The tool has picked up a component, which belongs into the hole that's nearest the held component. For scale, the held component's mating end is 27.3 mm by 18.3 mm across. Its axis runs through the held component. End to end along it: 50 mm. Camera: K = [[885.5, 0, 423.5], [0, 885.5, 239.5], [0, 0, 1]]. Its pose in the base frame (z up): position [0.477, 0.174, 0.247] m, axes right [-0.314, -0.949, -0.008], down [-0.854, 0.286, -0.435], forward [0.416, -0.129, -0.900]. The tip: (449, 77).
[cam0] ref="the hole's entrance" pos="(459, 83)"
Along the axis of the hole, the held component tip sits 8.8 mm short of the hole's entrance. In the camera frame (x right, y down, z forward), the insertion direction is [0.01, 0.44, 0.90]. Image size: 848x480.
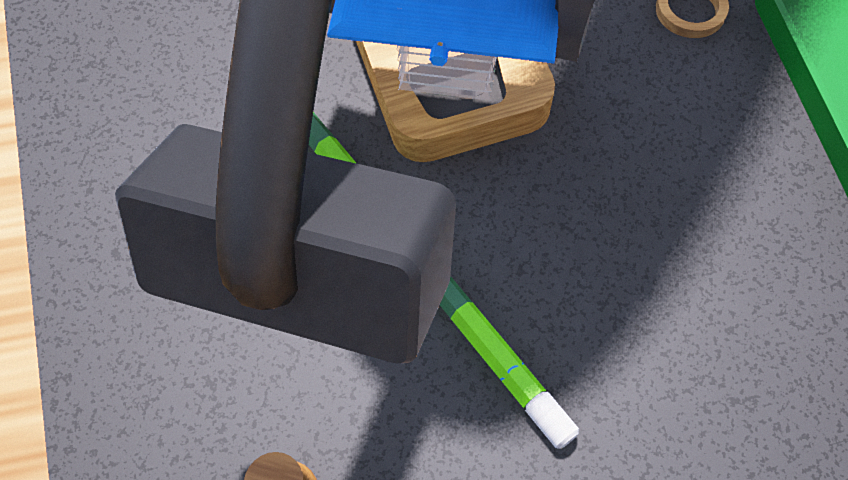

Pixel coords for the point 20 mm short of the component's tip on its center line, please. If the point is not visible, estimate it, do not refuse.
(451, 36)
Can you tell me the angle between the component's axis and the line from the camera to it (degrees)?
36
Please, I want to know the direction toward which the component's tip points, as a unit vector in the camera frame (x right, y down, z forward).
[0.01, 0.44, 0.90]
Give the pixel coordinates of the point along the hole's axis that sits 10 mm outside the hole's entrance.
(460, 64)
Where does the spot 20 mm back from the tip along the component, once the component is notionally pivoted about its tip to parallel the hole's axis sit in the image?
(451, 36)
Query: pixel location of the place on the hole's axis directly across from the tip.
(459, 67)
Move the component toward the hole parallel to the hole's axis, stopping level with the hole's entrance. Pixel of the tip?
(449, 94)
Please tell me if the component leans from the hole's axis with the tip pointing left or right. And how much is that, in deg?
0°
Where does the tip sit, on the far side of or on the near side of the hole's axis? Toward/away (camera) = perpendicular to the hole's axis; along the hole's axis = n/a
near side
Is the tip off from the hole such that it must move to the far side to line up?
yes
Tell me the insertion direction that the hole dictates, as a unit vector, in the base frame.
[0.00, 0.00, -1.00]
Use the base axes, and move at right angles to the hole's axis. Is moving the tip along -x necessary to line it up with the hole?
no
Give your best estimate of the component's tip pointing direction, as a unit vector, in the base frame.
[0.00, 0.00, -1.00]
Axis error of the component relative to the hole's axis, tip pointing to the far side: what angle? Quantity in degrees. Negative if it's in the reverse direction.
0
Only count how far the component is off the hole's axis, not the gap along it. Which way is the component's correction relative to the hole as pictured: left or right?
Right
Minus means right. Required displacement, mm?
-3.0 mm
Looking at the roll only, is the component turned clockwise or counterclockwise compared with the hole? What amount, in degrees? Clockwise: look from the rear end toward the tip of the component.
27° clockwise
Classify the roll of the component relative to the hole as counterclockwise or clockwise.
clockwise
